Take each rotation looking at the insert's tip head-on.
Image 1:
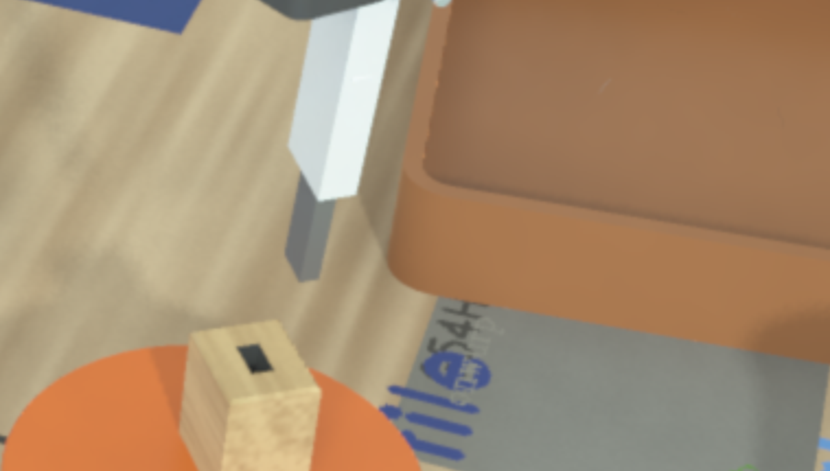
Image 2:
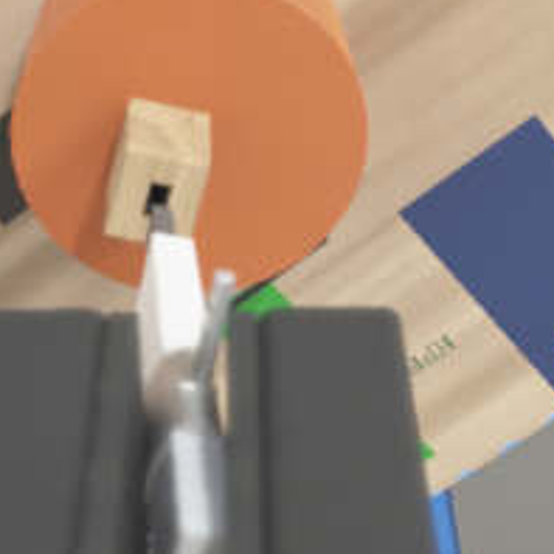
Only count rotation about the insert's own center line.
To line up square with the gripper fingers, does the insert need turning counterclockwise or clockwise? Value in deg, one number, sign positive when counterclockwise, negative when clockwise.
-14
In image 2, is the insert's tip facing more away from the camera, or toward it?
Away
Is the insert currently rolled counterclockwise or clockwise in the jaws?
Counterclockwise
